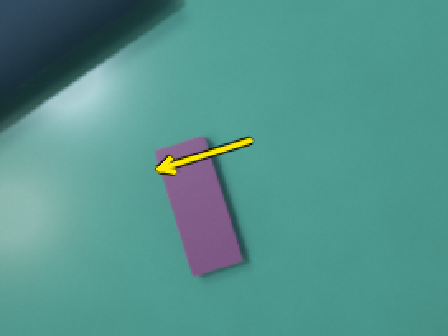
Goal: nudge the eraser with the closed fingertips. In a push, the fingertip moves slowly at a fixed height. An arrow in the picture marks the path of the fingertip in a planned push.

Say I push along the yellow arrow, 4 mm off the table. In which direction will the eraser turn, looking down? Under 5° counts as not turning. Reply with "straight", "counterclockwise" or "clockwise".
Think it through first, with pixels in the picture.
The push goes from [250, 140] to [159, 169].
In the picture, it goes mostly left.
The center of mass is at [198, 204].
The push's line passes above the center of mass.
Pushing left, above the center of mass, turns it counterclockwise.
Answer: counterclockwise
